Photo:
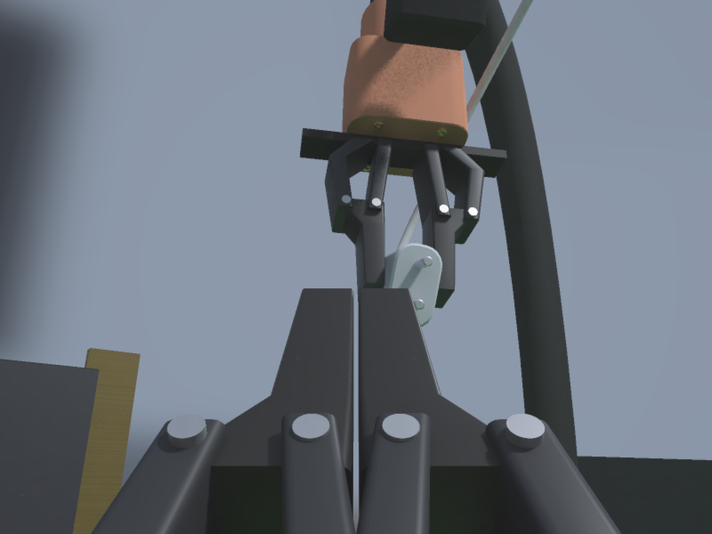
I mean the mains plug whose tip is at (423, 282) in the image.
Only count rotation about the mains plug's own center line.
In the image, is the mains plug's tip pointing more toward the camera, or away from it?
Toward
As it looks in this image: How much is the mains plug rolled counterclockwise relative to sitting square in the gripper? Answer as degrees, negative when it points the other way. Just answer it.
-7
